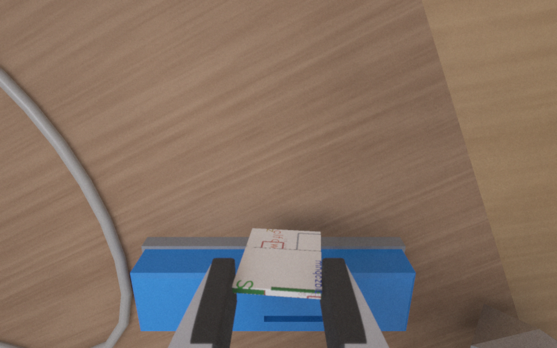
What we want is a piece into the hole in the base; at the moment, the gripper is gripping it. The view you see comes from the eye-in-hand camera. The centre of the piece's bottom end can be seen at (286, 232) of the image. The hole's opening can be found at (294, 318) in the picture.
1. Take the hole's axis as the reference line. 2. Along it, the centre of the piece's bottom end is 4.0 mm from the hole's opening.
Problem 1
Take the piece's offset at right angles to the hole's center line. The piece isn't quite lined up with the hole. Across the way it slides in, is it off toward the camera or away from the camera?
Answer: toward
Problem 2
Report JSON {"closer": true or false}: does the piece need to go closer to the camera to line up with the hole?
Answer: {"closer": false}
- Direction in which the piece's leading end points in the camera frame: [0.10, -0.35, 0.93]
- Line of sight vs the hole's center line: 44 degrees
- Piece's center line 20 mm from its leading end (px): (280, 266)
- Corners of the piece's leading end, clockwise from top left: (252, 227), (320, 231), (320, 236), (252, 233)
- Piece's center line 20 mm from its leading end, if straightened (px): (287, 266)
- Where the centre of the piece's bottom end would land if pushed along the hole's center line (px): (286, 226)
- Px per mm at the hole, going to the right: 2.5
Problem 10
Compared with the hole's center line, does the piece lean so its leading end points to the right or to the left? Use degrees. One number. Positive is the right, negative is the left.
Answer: 6
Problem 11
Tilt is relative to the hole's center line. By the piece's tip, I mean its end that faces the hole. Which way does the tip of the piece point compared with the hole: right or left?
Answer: Right
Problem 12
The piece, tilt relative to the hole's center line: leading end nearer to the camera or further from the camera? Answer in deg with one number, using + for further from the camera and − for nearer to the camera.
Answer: 1
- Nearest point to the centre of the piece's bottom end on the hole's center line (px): (295, 326)
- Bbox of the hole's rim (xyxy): [263, 315, 325, 321]
